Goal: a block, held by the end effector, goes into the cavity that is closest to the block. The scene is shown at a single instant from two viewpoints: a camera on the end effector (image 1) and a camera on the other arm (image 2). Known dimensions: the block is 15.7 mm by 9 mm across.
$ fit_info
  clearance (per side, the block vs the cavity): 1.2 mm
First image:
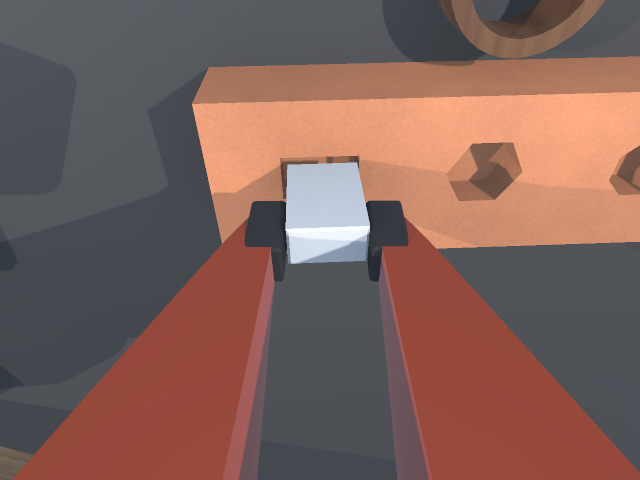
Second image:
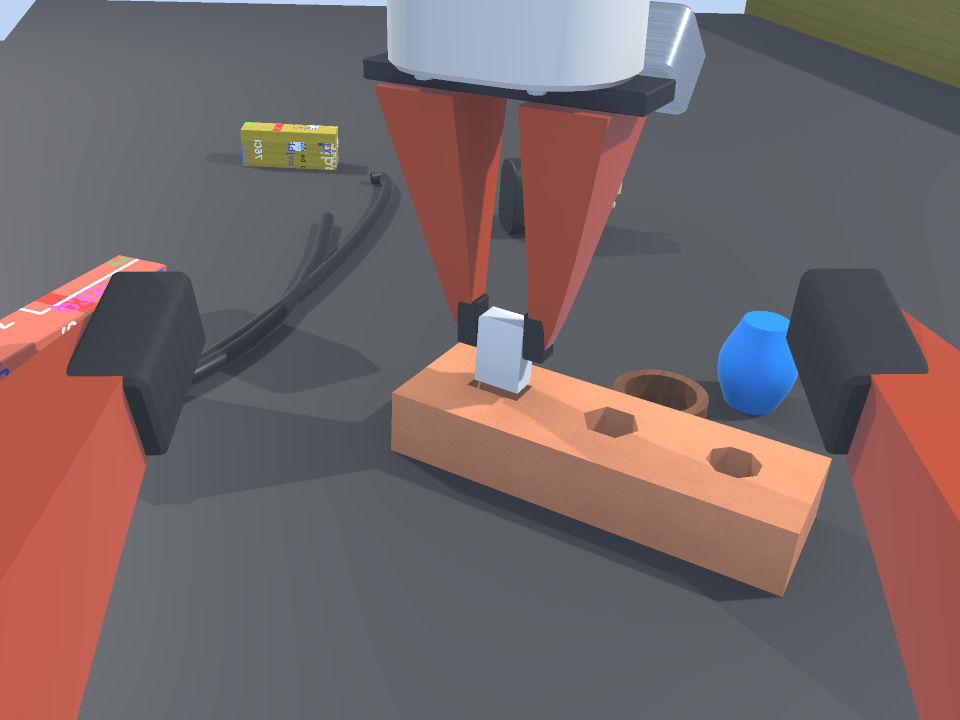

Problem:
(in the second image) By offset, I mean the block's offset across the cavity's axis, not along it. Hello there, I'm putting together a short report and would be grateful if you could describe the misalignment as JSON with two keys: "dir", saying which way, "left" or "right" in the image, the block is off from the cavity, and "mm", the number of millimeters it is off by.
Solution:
{"dir": "right", "mm": 1}
